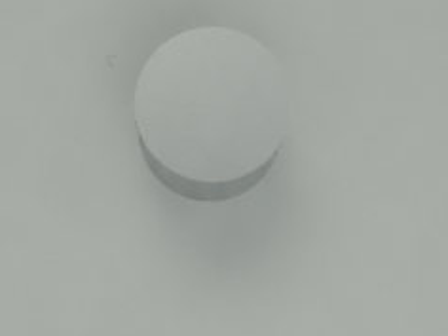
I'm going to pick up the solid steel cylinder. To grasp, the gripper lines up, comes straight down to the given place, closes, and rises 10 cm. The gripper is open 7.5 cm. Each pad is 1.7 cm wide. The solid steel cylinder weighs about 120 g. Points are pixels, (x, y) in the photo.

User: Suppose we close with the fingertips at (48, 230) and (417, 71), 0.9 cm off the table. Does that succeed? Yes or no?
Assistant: Yes
